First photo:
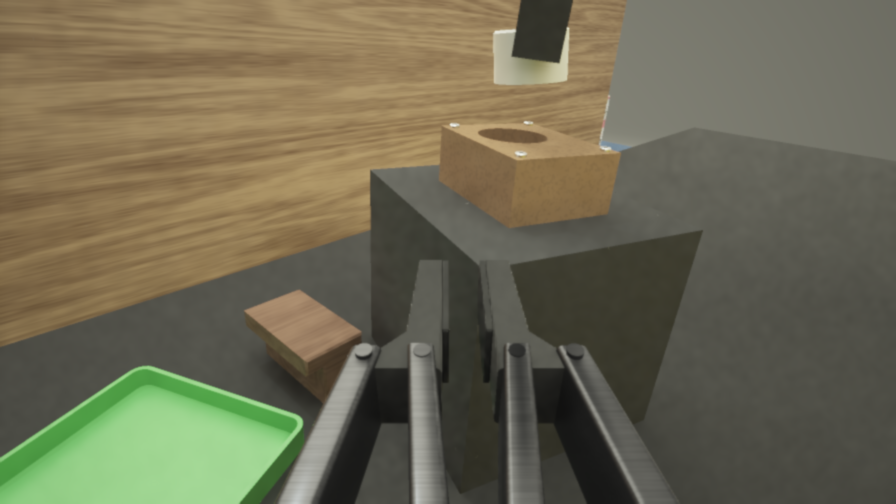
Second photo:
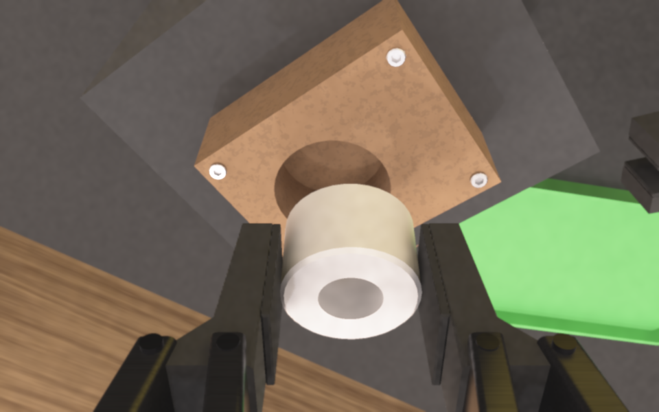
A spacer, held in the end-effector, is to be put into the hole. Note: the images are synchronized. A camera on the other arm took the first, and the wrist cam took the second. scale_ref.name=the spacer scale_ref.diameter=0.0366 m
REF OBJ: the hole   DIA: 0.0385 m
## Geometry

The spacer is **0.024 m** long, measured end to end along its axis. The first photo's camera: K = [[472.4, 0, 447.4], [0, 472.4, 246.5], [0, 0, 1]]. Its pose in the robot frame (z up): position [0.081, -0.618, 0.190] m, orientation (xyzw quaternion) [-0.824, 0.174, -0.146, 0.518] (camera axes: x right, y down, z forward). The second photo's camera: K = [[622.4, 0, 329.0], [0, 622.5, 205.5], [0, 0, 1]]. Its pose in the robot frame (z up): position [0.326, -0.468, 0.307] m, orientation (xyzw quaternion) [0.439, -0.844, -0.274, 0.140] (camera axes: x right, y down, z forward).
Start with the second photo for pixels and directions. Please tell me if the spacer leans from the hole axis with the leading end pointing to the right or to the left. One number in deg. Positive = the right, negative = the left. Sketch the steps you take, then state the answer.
Leading end at [349, 232]
20 mm back along its center line: [350, 286]
If it were straight, that would be at [351, 280]
The difference has a component of 0.7 px to the left
At about 3.83 px/mm, that's 0.7 / 3.83 = 0.2 mm
Its rear end leans asin(0.2 / 20) = 1° that way, so its leading end points to the right
=> 1
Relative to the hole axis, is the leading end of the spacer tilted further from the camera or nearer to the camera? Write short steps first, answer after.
Leading end at [349, 232]
20 mm back along its center line: [350, 286]
If it were straight, that would be at [351, 280]
The difference has a component of 6.7 px further from the camera
At about 2.82 px/mm, that's 6.7 / 2.82 = 2.4 mm
Its rear end leans asin(2.4 / 20) = 7° that way, so its leading end points nearer to the camera
=> nearer
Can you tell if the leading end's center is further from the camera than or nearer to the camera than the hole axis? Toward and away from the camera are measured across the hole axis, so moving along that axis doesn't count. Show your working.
The second photo: leading end at [349, 232], hole at [332, 191]
The first photo: leading end at [530, 81], hole at [512, 135]
Let g be the gap along the axis, d the offset away from the second photo's camera, and s the offset to the right in the second photo
s ≈ 4.9 mm
In the second photo it looks 11.8 mm out along the axis: 0.57 g + 0.82 d - 0.02 s = 11.8
In the first photo it looks 27.5 mm out along the axis: 0.98 g - 0.19 s = 27.5
Solving: g = 29.0 mm, d = -5.7 mm
=> nearer
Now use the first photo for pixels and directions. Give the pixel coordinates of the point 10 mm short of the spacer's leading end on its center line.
[530, 60]
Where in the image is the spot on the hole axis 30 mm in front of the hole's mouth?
[519, 77]
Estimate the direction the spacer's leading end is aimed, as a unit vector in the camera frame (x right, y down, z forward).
[0.06, 0.92, 0.40]
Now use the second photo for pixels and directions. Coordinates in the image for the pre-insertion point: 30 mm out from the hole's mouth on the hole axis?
[332, 249]
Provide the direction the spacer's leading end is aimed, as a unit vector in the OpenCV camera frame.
[0.01, -0.68, 0.74]
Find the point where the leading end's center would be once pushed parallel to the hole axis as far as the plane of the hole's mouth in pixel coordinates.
[347, 176]
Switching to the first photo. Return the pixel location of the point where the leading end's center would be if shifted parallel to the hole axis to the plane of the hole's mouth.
[522, 137]
